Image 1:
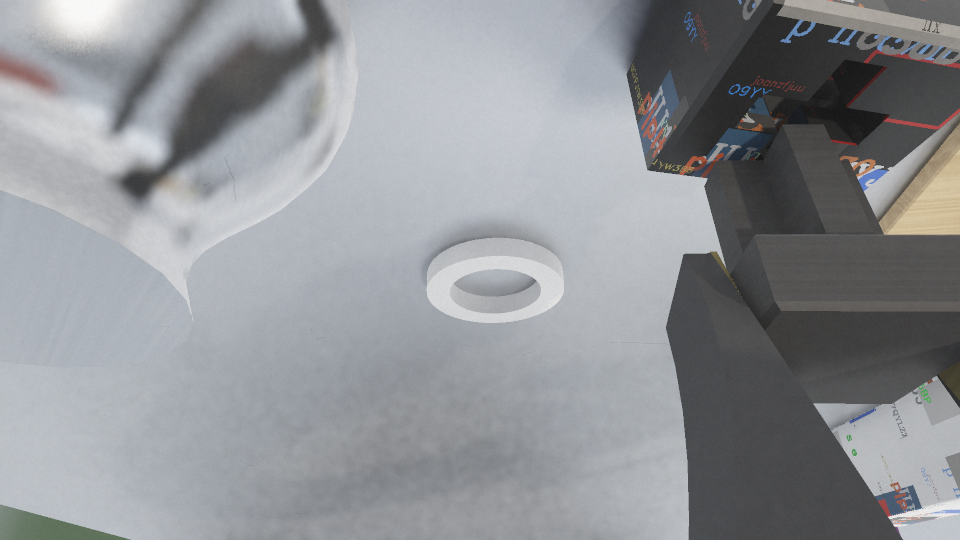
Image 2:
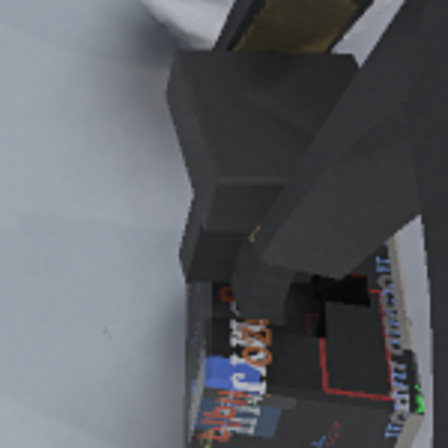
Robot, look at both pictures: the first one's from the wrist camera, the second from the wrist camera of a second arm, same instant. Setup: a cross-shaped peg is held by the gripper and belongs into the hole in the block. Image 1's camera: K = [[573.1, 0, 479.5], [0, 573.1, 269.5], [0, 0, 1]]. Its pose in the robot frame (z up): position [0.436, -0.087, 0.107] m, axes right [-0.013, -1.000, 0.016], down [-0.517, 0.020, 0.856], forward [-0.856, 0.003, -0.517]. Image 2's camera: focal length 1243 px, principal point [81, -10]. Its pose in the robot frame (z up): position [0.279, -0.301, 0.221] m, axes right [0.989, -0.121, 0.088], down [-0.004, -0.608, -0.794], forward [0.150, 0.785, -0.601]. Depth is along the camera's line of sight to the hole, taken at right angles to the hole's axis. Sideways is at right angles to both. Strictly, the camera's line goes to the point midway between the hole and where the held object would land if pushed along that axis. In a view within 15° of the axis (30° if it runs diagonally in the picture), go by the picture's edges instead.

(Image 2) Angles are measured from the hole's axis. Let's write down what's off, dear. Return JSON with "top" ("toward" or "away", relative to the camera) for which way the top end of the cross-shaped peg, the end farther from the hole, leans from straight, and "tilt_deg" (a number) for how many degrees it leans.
{"top": "away", "tilt_deg": 2.9}
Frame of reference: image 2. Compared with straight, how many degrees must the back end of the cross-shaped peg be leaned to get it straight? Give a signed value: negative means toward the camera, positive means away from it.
-2.9°
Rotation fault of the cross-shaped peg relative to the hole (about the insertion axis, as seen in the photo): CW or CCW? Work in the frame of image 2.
CCW
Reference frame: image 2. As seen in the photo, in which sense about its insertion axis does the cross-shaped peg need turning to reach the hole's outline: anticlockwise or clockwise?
clockwise
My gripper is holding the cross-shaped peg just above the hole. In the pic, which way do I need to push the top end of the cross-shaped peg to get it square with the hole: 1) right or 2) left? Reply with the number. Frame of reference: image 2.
2
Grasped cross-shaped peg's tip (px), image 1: [774, 173]
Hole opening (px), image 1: [811, 121]
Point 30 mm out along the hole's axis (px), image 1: [872, 259]
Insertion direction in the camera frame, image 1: [-0.02, -0.86, 0.52]
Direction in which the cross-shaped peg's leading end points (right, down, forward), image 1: [0.02, -0.83, 0.56]
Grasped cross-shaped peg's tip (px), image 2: [244, 267]
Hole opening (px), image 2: [303, 282]
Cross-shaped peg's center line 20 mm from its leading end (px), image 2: [266, 195]
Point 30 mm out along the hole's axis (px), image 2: [334, 176]
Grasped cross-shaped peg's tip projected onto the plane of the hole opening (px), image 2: [242, 275]
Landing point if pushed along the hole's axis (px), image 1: [771, 165]
